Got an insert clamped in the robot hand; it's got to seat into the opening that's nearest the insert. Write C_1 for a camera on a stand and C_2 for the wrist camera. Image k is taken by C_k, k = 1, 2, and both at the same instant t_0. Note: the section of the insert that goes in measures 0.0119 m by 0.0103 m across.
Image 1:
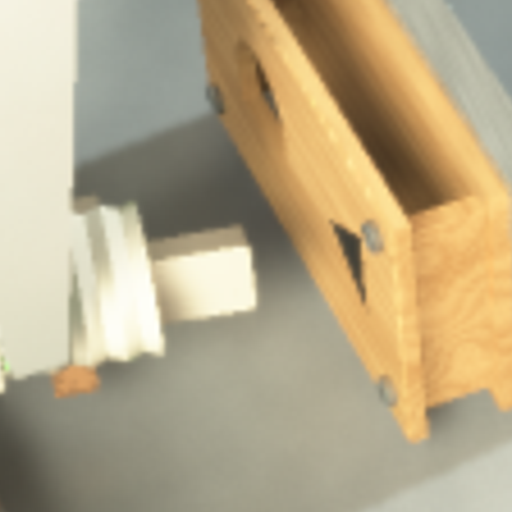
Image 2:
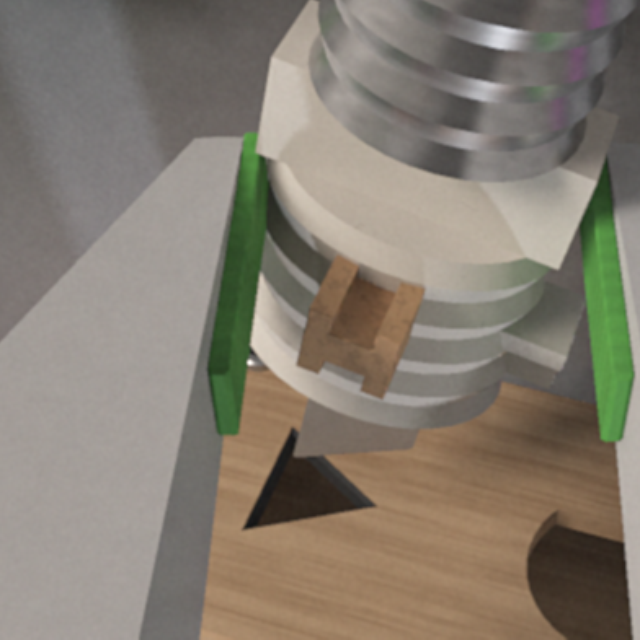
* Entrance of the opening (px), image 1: (352, 256)
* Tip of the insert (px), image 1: (249, 259)
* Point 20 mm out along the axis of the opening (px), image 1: (214, 302)
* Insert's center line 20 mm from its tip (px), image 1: (103, 284)
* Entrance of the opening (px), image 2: (303, 486)
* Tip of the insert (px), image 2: (347, 425)
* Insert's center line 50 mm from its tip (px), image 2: (463, 37)
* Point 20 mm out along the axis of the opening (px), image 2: (293, 363)
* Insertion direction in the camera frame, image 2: [-0.02, 0.72, 0.70]
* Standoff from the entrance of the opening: 13 mm
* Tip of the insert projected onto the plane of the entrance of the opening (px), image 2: (350, 501)
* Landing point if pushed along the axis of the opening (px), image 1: (337, 230)

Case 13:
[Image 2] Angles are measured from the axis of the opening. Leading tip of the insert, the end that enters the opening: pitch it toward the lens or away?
Toward the lens

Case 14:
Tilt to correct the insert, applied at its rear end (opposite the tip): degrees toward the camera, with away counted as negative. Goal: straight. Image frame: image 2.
-5.0°

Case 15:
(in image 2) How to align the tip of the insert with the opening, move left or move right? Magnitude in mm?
Left, 5 mm

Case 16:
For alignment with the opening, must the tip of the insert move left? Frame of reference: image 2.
Yes

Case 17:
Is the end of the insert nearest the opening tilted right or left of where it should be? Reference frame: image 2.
left

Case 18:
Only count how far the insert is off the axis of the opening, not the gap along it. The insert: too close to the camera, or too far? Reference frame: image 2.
Too close

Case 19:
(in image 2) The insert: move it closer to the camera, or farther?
Farther
